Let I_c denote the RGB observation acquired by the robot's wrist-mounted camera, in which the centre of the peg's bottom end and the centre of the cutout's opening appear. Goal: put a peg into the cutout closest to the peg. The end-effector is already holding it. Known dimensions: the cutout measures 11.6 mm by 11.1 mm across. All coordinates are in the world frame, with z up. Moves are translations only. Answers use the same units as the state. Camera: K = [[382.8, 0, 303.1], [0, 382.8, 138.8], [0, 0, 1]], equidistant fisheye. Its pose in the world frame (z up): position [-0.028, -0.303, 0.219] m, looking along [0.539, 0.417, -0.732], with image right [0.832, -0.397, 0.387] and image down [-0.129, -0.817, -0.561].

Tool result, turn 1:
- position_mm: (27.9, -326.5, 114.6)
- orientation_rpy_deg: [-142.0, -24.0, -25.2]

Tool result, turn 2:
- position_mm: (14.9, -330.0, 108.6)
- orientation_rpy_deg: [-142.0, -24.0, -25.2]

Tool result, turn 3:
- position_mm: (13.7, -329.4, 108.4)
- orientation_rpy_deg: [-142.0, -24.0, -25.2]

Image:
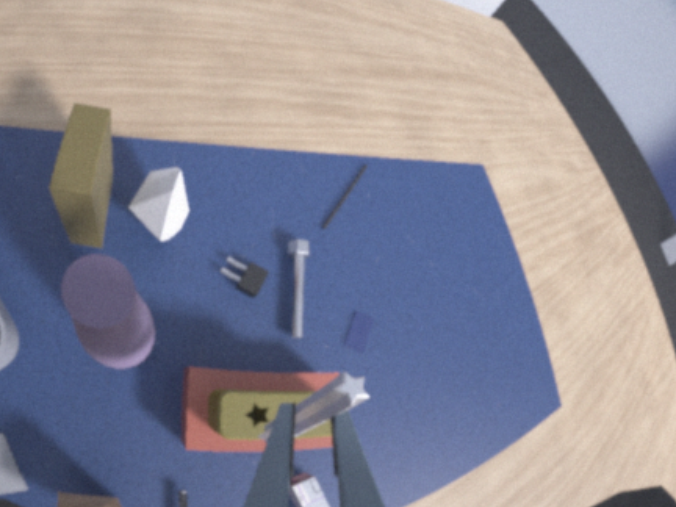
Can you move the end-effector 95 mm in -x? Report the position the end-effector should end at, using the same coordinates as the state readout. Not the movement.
(-81.3, -329.4, 108.4)
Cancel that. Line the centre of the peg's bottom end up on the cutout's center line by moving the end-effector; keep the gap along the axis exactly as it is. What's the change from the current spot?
(4.9, 5.5, 0.0)
